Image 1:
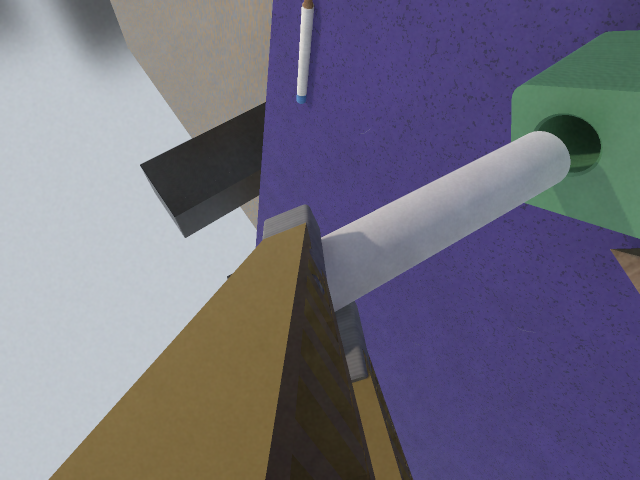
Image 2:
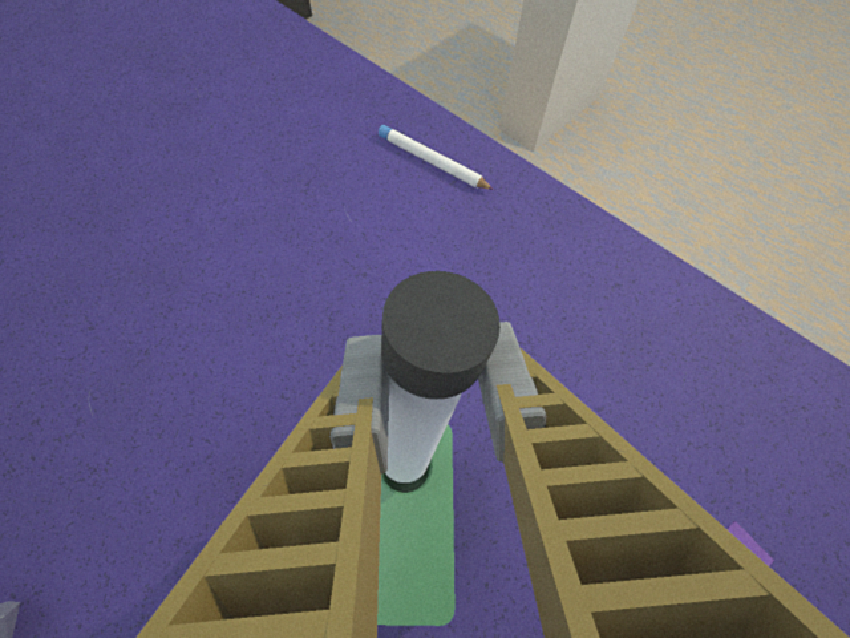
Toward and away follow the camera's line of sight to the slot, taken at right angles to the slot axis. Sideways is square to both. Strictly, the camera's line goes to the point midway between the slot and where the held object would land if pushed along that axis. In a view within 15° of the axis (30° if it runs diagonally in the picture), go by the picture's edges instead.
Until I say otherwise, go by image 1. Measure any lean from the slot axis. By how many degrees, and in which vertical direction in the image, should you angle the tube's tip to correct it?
6° up

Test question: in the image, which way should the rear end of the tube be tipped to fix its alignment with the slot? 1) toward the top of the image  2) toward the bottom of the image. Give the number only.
2

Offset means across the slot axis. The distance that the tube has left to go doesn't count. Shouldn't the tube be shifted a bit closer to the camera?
Yes

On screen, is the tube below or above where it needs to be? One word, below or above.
above

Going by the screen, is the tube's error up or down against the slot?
The error is up on the screen.

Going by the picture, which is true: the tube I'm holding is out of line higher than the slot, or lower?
higher
